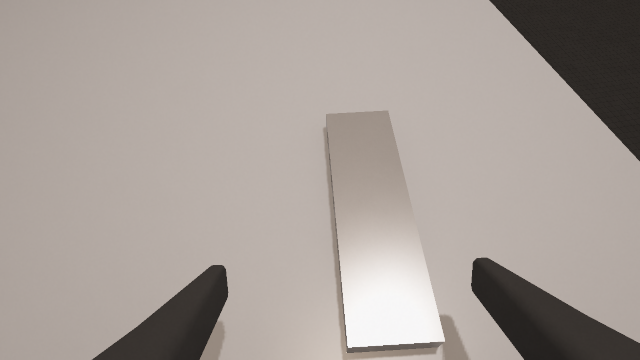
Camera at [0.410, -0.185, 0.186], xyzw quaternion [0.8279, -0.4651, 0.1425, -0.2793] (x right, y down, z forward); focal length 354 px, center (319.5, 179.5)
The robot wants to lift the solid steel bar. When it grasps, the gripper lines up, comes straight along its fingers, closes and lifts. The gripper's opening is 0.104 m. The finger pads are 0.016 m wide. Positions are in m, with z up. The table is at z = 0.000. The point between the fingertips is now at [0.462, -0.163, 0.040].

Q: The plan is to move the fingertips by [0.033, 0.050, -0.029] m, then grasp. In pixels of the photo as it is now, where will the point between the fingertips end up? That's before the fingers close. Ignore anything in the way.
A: [300, 206]

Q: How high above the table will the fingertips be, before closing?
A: 0.010 m

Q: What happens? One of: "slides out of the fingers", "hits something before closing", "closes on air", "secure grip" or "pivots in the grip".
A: hits something before closing

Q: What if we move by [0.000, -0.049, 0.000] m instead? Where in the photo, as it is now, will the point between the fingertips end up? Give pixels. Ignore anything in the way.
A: [462, 342]

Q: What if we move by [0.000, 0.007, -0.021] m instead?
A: [334, 286]

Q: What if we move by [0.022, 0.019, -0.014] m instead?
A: [335, 233]

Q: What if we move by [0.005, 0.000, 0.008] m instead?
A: [356, 261]

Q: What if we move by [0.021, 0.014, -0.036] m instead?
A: [342, 257]

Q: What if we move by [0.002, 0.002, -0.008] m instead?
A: [346, 278]
